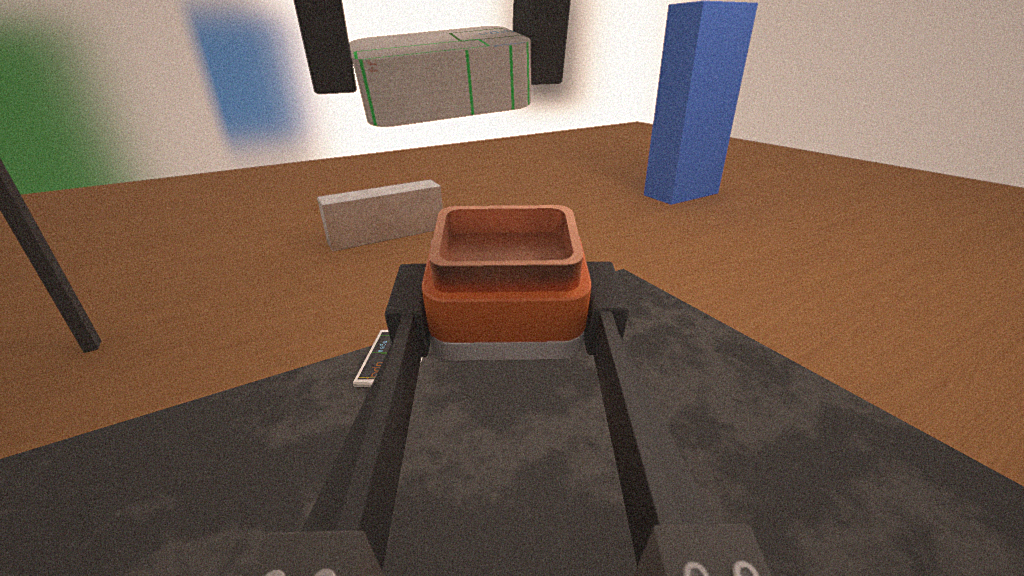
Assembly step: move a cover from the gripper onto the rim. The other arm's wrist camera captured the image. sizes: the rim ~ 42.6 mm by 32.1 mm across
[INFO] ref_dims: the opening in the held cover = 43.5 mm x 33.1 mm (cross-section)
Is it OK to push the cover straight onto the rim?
Not yet. Swing the cover's rear end 2° right, pivoting on its leading end. Roll it 17° clockwise, as seen from its rear end. Shift the cover 16 mm right and 30 mm to the near side. Then push it straight on.
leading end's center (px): (444, 101)
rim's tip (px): (506, 232)
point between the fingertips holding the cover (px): (441, 79)
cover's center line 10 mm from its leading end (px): (439, 64)
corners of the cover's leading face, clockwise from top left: (362, 95), (501, 78), (538, 106), (368, 130)
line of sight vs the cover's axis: 75°
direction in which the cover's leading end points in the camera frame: [0.04, 0.79, 0.61]
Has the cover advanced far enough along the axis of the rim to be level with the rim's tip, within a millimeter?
no
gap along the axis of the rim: 29 mm
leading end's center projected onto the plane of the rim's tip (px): (452, 188)
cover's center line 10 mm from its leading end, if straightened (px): (440, 65)
